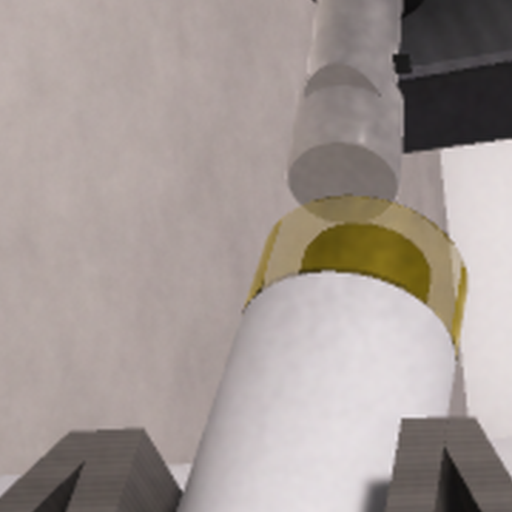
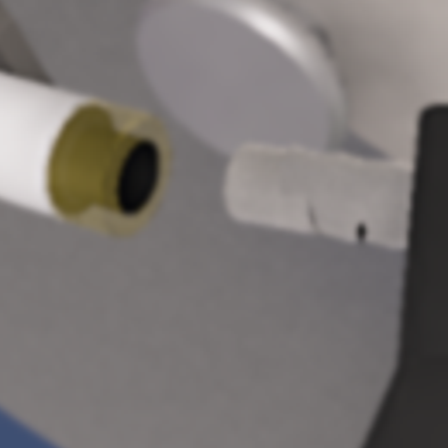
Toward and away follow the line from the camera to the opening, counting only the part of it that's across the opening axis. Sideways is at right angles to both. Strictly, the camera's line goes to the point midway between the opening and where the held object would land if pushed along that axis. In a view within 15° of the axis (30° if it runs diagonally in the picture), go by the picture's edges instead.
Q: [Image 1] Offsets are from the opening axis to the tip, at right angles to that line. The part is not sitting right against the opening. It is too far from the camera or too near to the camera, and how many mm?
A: Too far from the camera, by 2 mm.

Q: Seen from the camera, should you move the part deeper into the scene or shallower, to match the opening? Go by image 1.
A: Shallower

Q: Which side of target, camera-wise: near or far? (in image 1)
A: Far.

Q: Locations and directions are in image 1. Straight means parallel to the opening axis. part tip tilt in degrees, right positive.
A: 6

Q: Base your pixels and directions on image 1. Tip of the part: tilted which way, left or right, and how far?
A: 6° to the right

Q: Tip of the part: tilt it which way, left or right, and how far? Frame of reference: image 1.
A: 6° to the left

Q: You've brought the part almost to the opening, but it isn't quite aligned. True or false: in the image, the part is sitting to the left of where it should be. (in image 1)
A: True

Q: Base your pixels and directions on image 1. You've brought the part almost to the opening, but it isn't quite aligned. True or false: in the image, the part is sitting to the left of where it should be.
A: True

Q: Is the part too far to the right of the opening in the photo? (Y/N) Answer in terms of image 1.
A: N
